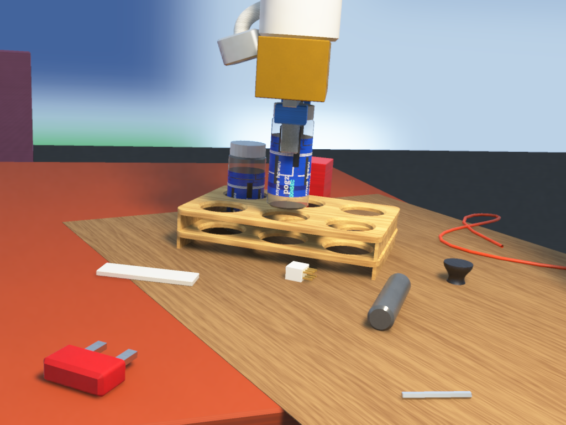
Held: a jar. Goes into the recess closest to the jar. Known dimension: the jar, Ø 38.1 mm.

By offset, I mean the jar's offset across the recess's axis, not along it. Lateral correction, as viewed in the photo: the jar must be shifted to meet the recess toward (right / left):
Left
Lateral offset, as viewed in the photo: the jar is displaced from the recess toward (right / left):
Right
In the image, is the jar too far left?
No
